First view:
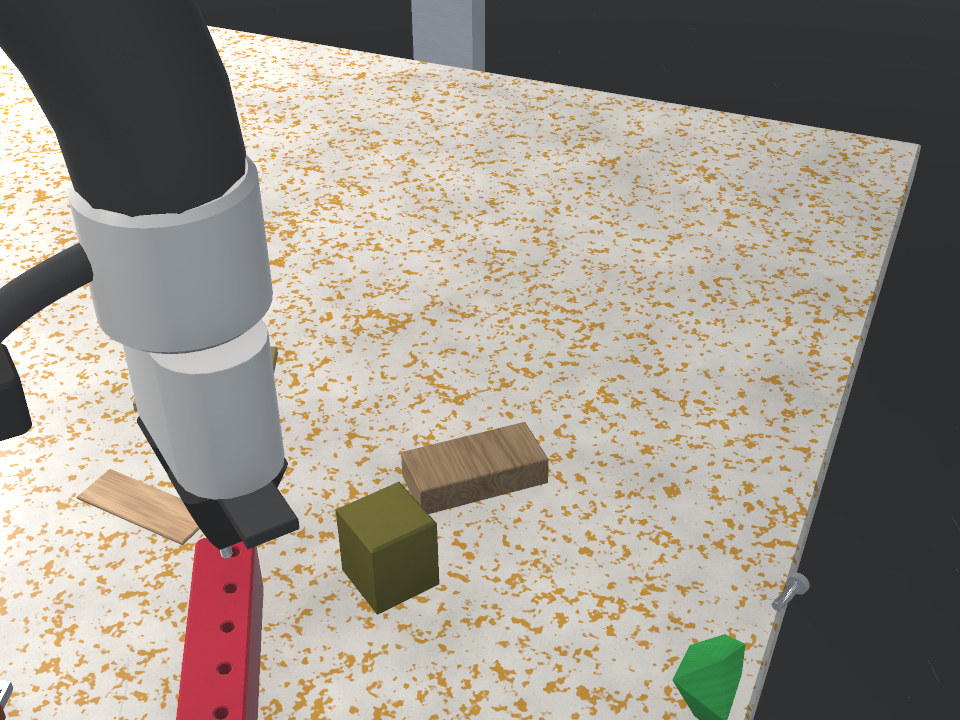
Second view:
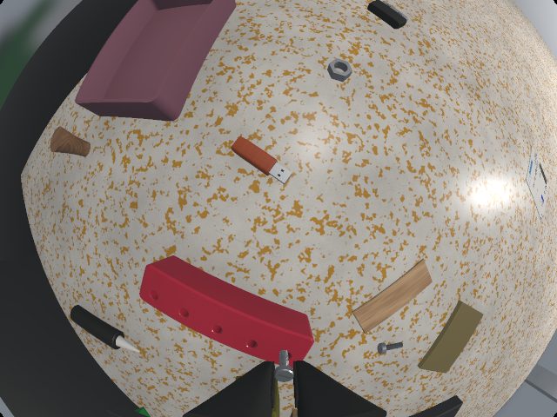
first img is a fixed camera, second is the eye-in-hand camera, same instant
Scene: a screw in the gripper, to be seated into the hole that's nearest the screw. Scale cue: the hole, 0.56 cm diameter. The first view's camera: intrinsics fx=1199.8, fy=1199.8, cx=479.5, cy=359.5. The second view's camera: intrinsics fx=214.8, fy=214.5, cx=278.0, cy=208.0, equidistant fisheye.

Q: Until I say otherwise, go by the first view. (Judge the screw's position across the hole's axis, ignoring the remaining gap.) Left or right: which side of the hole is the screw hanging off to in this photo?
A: left
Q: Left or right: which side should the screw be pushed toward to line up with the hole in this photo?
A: right
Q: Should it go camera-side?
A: No.
